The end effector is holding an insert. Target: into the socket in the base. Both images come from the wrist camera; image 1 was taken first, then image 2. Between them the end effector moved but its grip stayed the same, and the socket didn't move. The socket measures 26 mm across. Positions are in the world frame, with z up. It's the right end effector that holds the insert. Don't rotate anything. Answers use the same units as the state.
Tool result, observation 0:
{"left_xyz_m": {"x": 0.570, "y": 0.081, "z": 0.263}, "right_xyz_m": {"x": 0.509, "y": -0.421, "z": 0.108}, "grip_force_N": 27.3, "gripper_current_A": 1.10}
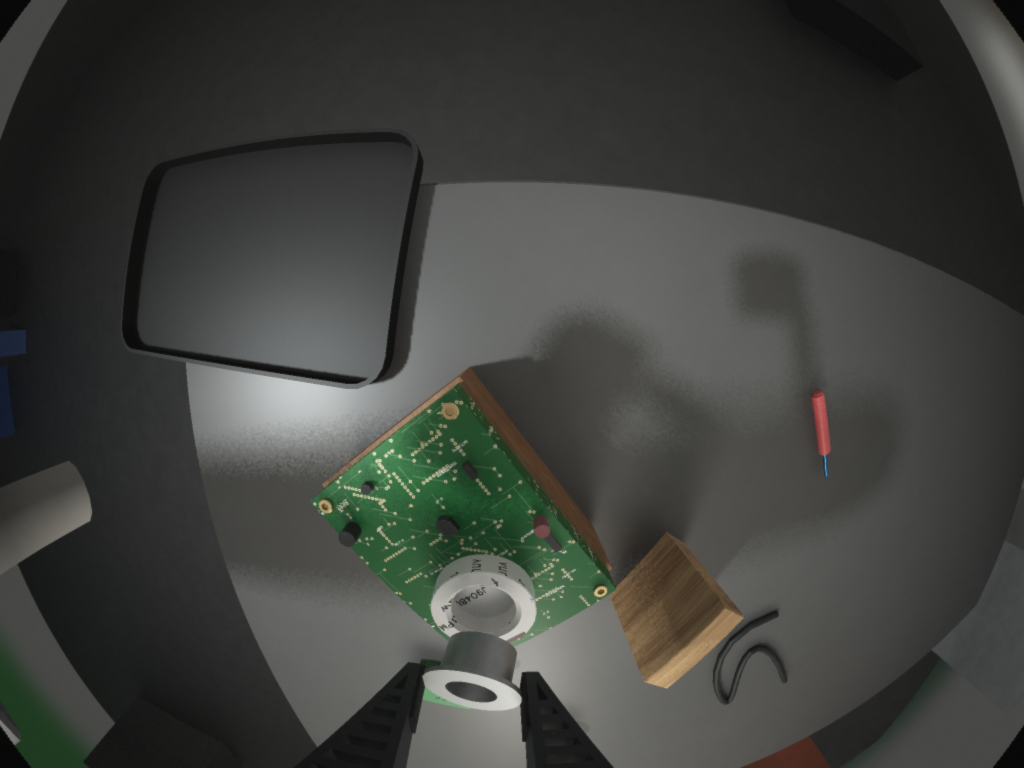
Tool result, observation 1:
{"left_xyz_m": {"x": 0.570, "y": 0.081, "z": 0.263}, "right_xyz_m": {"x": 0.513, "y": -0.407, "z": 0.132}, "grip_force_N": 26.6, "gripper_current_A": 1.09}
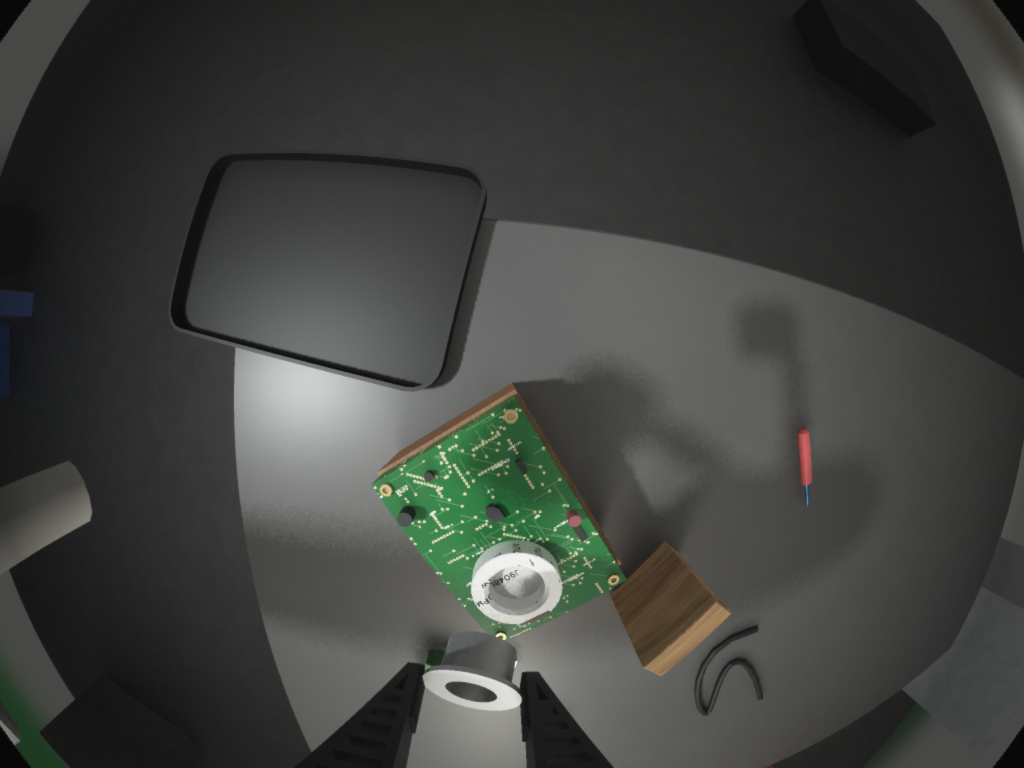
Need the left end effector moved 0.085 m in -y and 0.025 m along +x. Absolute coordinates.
{"x": 0.595, "y": -0.004, "z": 0.263}
